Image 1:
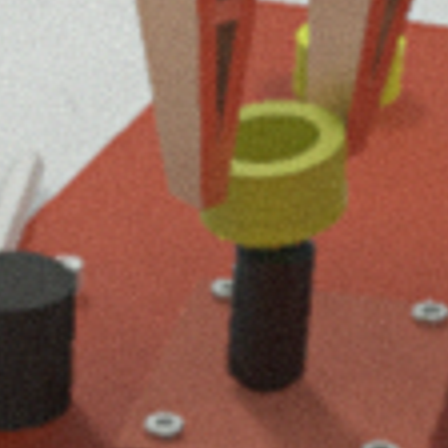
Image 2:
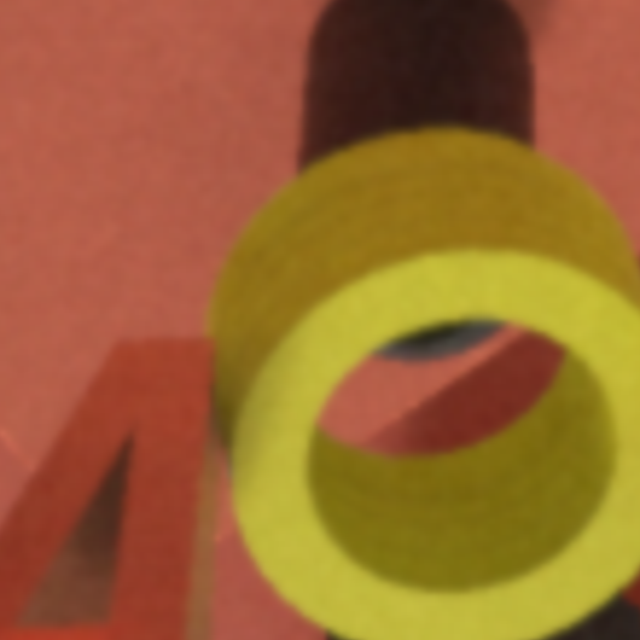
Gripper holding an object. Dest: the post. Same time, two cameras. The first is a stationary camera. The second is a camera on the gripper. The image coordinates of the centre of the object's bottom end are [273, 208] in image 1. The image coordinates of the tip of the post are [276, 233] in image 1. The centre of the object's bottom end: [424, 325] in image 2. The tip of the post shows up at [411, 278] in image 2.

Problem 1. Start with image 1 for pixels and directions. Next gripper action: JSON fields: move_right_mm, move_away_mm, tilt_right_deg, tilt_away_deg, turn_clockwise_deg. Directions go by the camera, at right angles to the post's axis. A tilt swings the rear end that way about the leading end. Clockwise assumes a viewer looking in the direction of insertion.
{"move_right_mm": 0.7, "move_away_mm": 0.2, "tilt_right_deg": 7, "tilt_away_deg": 6, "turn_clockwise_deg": 0}
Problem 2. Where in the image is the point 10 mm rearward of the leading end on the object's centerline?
[269, 141]
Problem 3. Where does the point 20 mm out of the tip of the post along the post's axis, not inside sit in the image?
[288, 89]
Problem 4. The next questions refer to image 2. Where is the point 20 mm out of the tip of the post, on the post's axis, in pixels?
[401, 532]
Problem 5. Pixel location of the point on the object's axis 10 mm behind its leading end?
[460, 451]
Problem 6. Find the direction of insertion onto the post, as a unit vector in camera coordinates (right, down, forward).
[0.04, -0.33, 0.94]
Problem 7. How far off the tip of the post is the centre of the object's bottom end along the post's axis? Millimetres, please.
4 mm
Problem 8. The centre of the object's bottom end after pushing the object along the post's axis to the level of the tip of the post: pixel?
[425, 284]
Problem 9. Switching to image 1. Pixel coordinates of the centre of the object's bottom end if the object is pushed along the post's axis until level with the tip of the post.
[271, 233]
